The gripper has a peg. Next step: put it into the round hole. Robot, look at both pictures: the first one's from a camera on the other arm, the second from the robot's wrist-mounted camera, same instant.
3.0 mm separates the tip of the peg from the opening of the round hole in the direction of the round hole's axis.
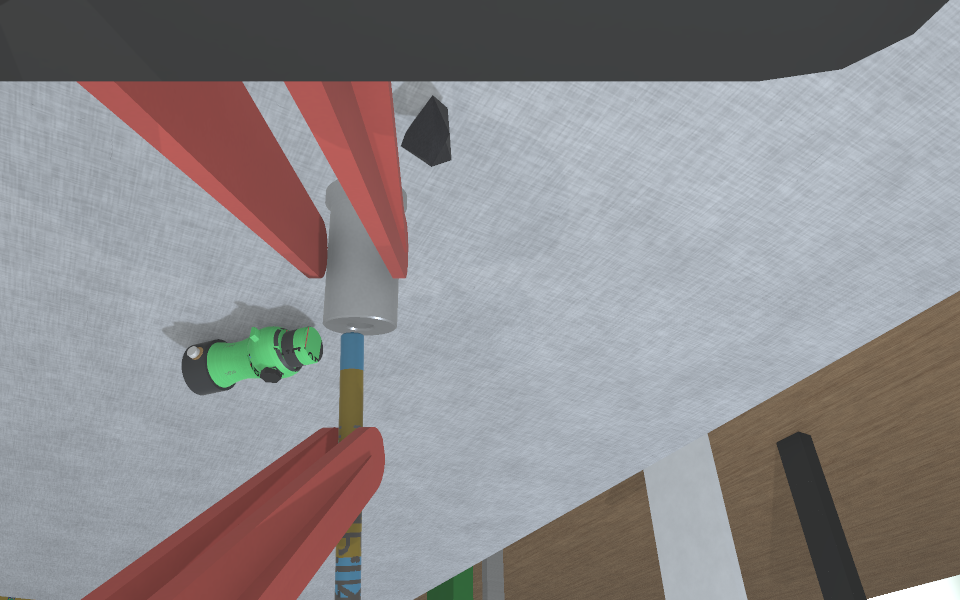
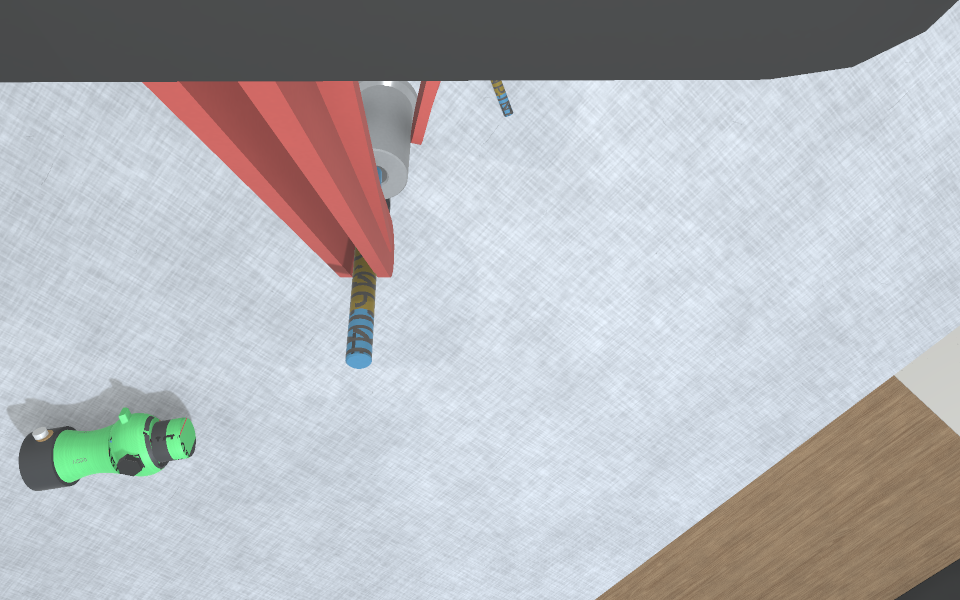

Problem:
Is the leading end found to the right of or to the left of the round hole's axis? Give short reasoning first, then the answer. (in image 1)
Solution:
Leading end at (352, 334), round hole at (360, 326)
Gap along the axis ≈ 3.0 mm
Pushed straight in, it lands at (353, 322)
Its miss has a component of 7.1 px to the left
Scale that way ≈ 4.08 px/mm
Offset = 7.1 / 4.08 = 1.7 mm
So: Left
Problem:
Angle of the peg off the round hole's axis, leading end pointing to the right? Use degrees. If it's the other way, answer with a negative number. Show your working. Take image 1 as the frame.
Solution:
Leading end at (352, 334)
50 mm back along its center line: (348, 552)
If it were straight, that would be at (340, 552)
The difference has a component of 8.2 px to the right
At about 4.57 px/mm, that's 8.2 / 4.57 = 1.8 mm
Its back end leans asin(1.8 / 50) = 2° that way, so its leading end points to the left
So: -2
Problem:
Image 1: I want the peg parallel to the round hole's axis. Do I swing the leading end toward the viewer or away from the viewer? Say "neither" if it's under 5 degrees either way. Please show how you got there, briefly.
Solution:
If it were straight, the peg would be seen about 76° from end-on
It's seen about 75° from end-on
Its back end leans 76 - 75 = 1° toward the viewer, so its leading end points away from the viewer
So: neither
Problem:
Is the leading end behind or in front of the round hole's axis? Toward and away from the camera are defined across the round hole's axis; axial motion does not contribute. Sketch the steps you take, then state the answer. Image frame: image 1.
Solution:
Image 1: leading end at (352, 334), round hole at (360, 326)
Image 2: leading end at (371, 172), round hole at (375, 176)
Let g be the gap along the axis, d the offset away from image 1's camera, and s the offset to the right in image 1
s ≈ -1.8 mm
In image 1 it looks 2.1 mm out along the axis: 0.97 g + 0.26 d = 2.1
In image 2 it looks -0.8 mm out along the axis: 0.64 g + 0.75 d + 0.17 s = -0.8
Solving: g = 3.0 mm, d = -3.2 mm
So: In front
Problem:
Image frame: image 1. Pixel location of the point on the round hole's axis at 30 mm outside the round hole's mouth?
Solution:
(353, 448)
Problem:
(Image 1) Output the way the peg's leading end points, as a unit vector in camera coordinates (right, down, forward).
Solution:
[-0.04, -0.95, 0.31]
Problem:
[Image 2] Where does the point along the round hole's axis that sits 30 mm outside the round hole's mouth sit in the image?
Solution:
(365, 252)
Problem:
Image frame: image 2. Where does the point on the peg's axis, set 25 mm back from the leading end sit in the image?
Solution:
(367, 236)
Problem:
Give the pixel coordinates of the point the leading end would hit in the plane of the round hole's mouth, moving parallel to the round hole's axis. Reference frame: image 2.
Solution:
(372, 165)
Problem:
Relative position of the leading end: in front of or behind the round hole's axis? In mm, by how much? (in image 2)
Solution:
3.6 mm in front
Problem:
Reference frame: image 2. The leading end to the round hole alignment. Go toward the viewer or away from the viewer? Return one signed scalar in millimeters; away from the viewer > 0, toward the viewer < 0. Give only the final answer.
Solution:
3.6
